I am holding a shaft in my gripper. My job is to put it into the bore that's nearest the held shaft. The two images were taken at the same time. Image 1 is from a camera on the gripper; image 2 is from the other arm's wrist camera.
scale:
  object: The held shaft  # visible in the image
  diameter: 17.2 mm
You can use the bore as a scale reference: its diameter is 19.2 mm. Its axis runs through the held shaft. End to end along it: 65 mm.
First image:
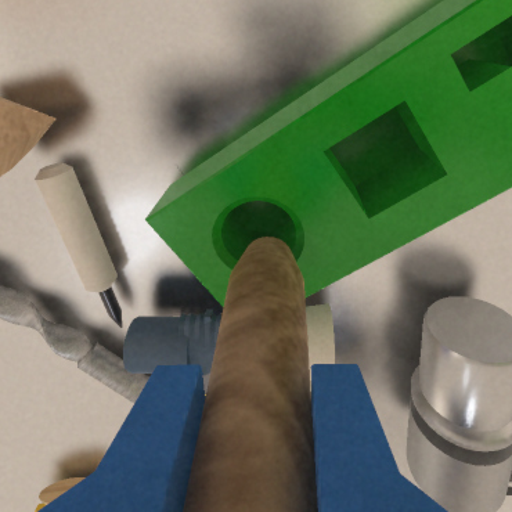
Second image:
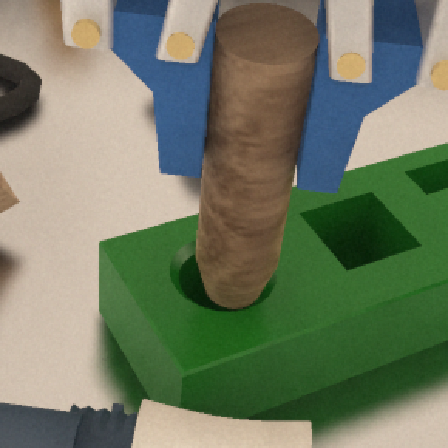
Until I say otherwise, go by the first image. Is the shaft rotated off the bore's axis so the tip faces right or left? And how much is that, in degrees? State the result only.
1° left
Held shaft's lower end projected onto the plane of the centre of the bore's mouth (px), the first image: [268, 255]
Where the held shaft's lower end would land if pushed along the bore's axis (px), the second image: [232, 289]
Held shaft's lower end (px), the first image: [268, 256]
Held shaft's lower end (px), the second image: [232, 287]

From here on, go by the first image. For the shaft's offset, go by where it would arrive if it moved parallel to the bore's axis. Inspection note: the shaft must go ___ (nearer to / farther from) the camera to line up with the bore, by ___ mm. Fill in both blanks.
Nearer to, 4.3 mm

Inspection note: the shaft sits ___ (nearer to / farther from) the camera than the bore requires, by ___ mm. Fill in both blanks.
Farther from, 4.3 mm
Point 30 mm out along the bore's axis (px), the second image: [236, 164]
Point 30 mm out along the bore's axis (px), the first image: [245, 328]
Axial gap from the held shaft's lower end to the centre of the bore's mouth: 0.6 mm
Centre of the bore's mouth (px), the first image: [258, 239]
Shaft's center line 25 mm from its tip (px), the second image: [244, 204]

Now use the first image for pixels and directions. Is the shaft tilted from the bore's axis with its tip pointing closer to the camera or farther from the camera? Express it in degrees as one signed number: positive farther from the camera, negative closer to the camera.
-4

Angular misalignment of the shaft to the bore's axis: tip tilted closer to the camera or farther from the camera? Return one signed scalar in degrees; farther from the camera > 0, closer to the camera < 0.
-4
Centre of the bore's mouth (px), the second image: [223, 272]
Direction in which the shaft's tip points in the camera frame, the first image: [0.02, -0.42, 0.91]

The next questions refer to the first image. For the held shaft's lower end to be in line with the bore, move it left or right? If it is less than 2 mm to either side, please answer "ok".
Left

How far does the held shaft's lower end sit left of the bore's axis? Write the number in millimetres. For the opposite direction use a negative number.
-3.0
